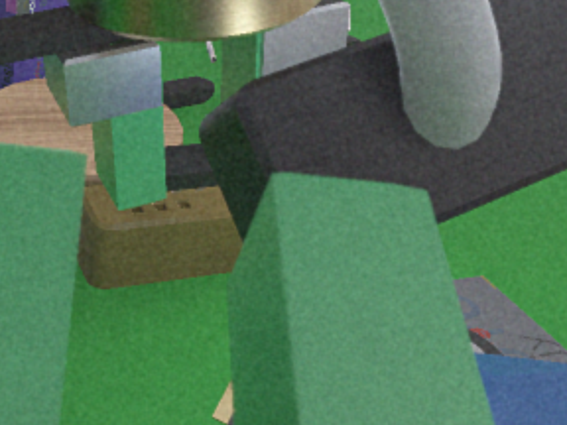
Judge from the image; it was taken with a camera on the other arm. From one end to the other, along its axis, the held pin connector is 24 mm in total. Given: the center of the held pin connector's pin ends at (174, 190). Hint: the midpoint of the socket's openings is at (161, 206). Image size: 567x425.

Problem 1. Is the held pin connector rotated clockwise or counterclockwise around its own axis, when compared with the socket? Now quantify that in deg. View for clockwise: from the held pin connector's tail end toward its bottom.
0°

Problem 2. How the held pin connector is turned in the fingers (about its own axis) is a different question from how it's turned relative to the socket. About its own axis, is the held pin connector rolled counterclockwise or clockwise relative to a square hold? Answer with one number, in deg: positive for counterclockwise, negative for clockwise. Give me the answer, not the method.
-6

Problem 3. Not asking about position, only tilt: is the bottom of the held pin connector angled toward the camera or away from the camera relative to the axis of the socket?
Away

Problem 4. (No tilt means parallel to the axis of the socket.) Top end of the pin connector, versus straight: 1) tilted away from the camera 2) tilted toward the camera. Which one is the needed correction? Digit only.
1

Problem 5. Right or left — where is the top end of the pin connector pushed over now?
It is pushed over to the right.

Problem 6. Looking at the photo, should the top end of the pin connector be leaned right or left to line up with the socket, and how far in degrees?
Left, 14°

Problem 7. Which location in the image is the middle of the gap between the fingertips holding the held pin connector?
(194, 173)

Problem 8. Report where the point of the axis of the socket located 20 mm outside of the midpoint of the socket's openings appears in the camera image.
(170, 151)

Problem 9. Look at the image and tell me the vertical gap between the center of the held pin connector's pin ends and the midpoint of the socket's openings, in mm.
6.3 mm

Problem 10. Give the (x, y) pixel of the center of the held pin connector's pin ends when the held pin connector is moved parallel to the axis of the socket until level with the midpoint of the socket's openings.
(171, 206)
